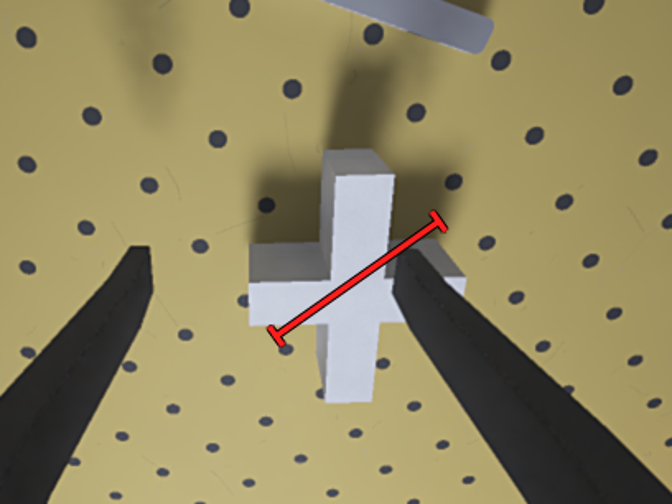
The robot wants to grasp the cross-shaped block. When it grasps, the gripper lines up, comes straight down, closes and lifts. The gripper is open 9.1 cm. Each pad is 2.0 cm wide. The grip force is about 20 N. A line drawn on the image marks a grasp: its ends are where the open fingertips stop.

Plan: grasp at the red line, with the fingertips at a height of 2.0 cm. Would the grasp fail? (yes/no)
no
